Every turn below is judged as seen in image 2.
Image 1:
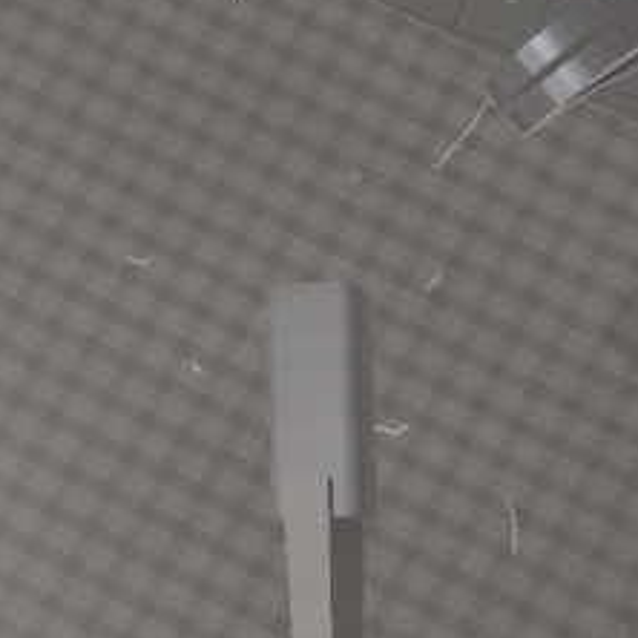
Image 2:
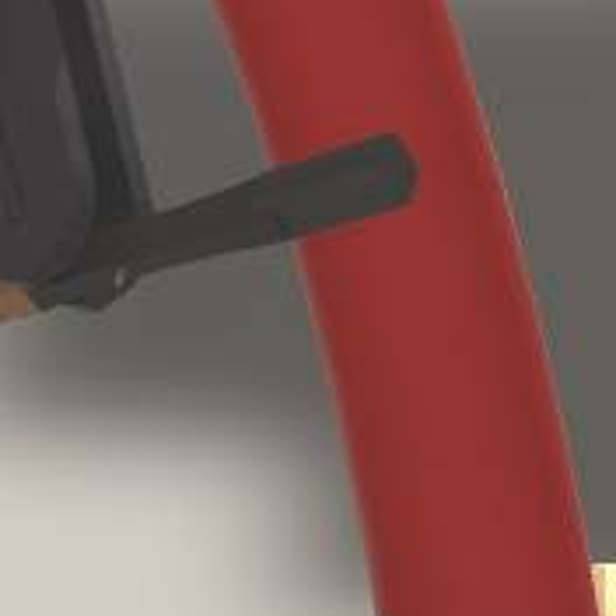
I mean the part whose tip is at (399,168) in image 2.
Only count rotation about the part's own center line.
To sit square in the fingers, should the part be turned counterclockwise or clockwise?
Counterclockwise
